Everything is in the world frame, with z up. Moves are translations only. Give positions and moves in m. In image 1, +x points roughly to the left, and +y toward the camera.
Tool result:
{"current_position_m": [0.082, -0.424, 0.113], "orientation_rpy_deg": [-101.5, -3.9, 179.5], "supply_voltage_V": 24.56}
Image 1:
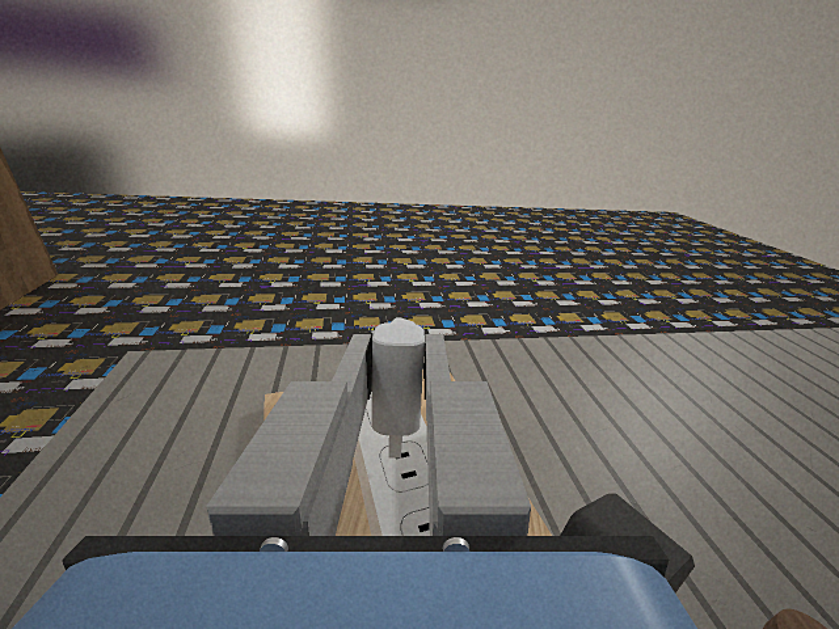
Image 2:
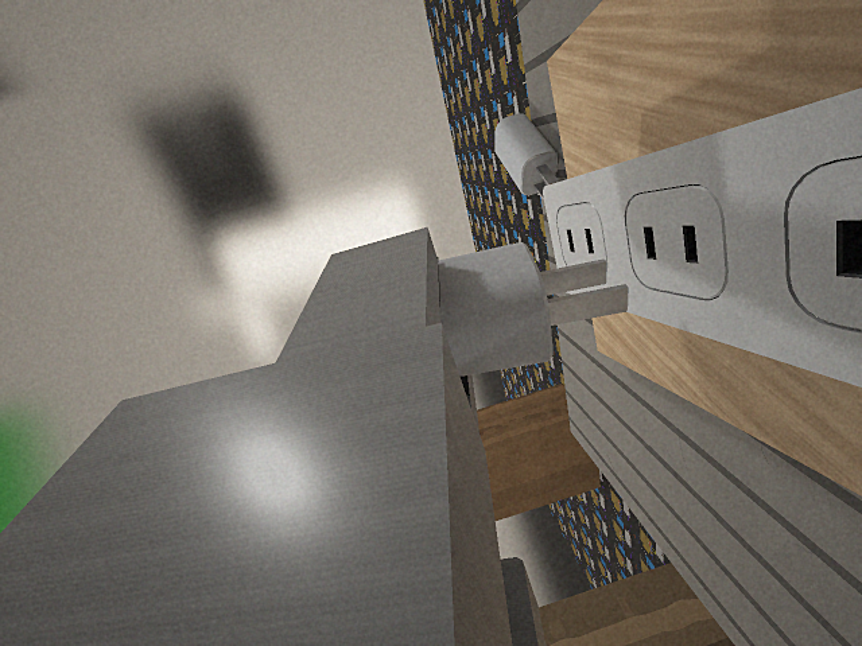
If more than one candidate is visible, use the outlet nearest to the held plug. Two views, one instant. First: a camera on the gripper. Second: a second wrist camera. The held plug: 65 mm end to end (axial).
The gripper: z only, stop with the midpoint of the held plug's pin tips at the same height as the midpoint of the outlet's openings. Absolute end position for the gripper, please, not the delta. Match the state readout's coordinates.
[0.082, -0.424, 0.100]
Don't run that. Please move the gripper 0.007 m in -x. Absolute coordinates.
[0.075, -0.424, 0.113]
